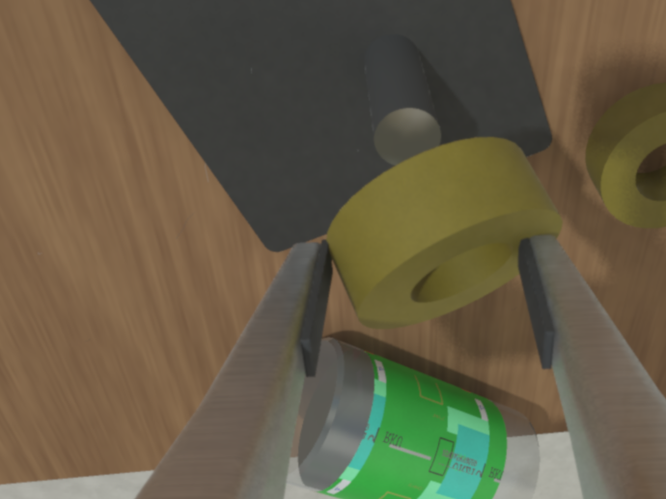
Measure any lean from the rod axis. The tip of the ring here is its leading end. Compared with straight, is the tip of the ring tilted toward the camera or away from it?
The tip is tilted 29° toward the camera.

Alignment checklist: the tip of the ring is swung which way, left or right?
left

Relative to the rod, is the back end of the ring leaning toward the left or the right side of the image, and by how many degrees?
Toward the right side, 14 degrees

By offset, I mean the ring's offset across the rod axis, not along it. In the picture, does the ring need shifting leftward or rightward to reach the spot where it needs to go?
It needs shifting leftward.

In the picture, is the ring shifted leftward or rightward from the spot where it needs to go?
It's shifted rightward.

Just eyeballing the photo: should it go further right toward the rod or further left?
It should go further left.
